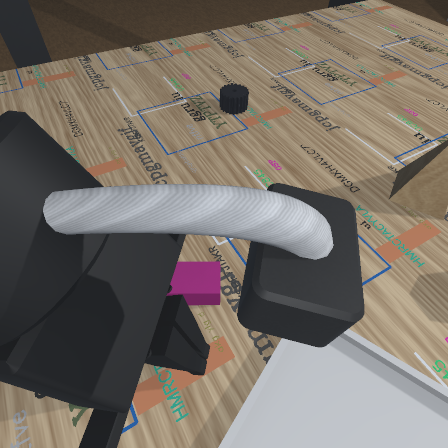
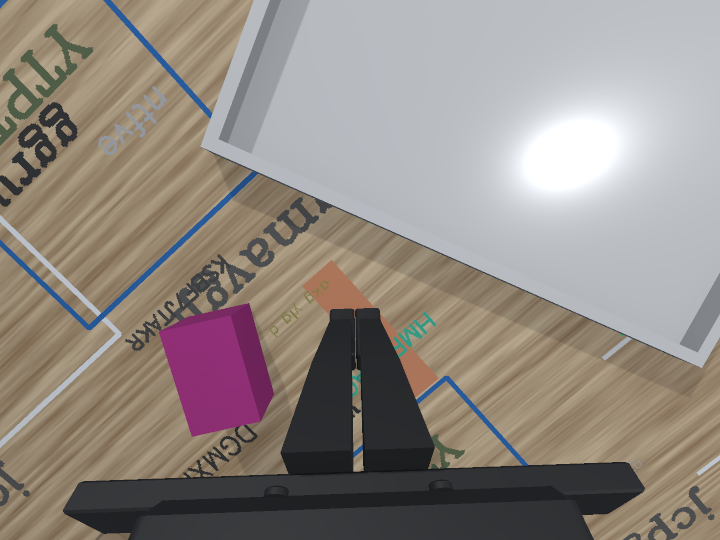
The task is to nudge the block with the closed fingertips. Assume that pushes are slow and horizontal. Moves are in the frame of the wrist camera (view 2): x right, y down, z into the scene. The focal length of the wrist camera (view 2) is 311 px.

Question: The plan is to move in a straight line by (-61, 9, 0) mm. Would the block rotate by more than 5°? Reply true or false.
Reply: true

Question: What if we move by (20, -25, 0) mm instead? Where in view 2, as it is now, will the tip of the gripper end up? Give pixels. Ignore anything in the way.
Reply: (406, 252)
